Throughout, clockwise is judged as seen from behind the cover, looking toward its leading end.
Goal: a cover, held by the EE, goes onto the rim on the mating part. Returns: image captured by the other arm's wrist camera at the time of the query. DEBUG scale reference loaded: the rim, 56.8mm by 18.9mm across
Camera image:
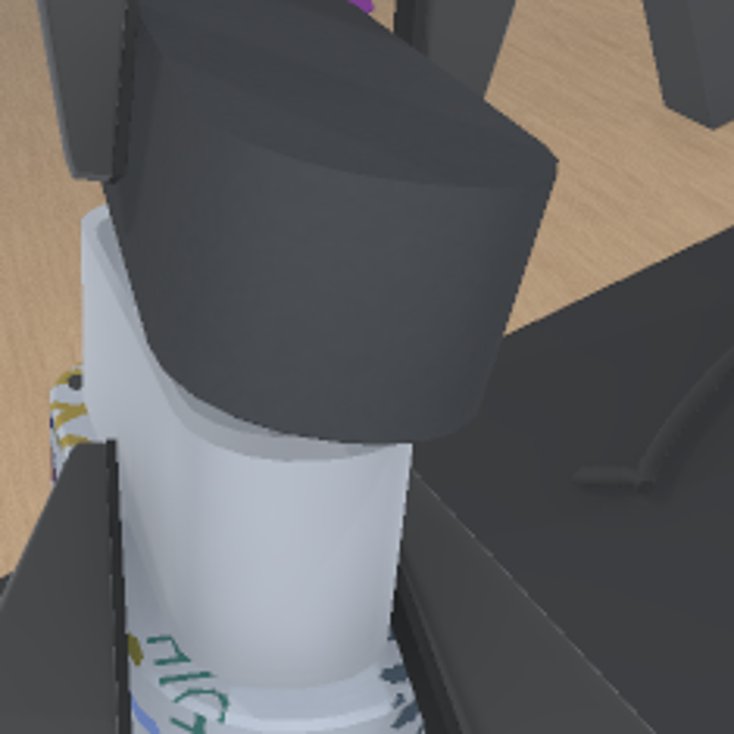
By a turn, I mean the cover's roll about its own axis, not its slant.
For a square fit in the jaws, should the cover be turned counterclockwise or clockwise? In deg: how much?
0.0°
